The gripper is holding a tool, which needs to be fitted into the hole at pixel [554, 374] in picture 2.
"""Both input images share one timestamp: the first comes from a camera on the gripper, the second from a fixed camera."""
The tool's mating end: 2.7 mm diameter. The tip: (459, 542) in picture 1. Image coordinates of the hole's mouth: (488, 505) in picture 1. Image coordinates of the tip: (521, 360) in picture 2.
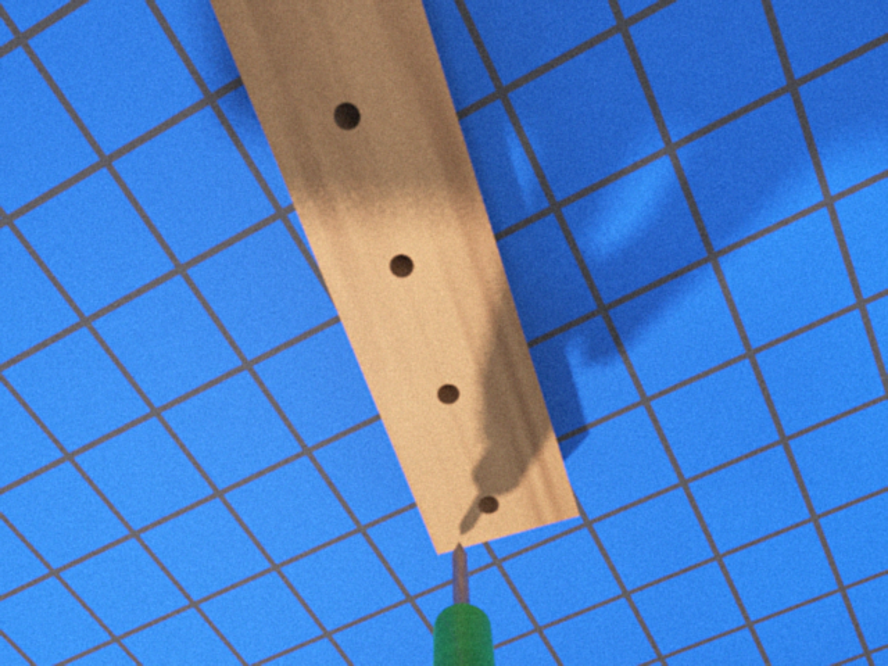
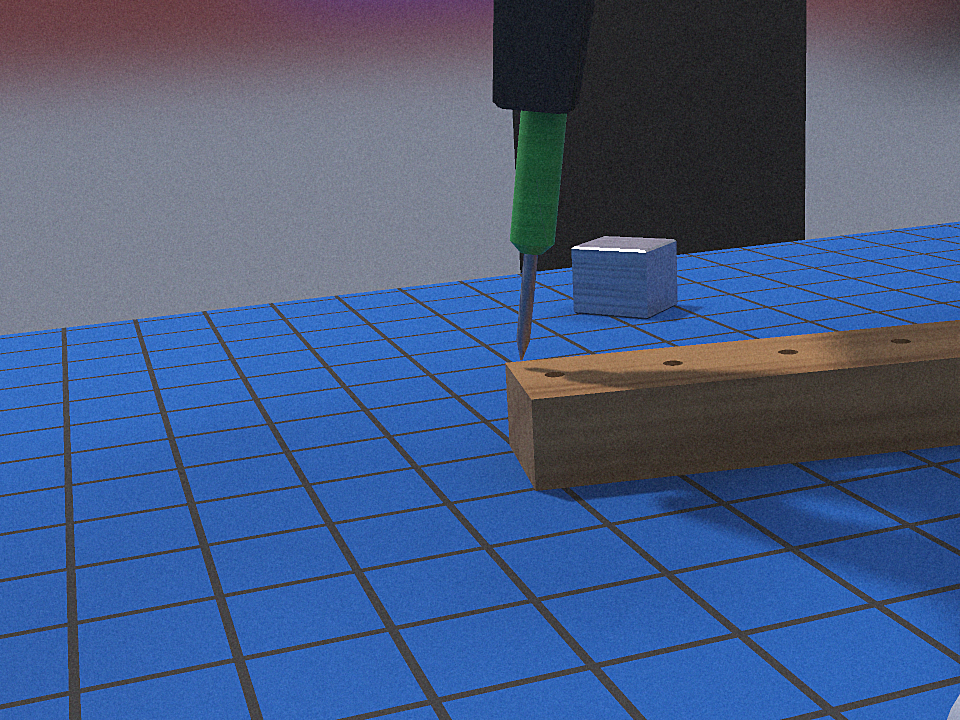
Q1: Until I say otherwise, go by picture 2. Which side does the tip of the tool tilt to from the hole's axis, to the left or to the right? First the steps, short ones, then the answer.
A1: Tip at (521, 360)
30 mm back along its center line: (535, 203)
If it were straight, that would be at (513, 203)
The difference has a component of 22.1 px to the right
At about 5.43 px/mm, that's 22.1 / 5.43 = 4.1 mm
Its rear end leans asin(4.1 / 30) = 8° that way, so its tip points to the left
Answer: Left

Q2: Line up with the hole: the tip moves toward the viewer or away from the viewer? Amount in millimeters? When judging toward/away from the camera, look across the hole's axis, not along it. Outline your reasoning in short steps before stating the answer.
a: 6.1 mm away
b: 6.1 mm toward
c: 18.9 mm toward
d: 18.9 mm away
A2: Picture 2: tip at (521, 360), hole at (554, 374)
Picture 1: tip at (459, 542), hole at (488, 505)
Let g be the gap along the axis, d the offset away from picture 2's camera, and s the offset to the right in picture 2
s ≈ -6.1 mm
In picture 2 it looks 3.0 mm out along the axis: 0.96 g + 0.27 d = 3.0
In picture 1 it looks -6.0 mm across the axis (right is positive): -1.0 d - 0.01 s = -6.0
Solving: g = 1.4 mm, d = 6.1 mm
Answer: b
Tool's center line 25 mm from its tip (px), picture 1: (462, 638)
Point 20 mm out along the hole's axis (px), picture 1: (498, 587)
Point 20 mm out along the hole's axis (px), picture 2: (550, 268)
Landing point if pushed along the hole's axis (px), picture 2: (521, 367)
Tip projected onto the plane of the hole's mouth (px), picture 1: (458, 537)
